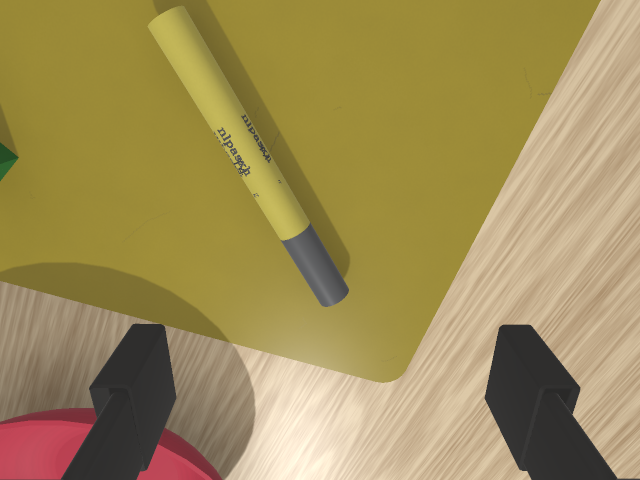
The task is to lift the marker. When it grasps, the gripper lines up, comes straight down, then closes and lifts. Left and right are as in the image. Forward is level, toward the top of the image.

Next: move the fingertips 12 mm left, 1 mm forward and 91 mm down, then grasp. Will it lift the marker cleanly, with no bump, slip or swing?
Yes

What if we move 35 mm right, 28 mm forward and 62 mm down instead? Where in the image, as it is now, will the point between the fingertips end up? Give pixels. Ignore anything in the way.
(420, 196)

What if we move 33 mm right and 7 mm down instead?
(444, 346)
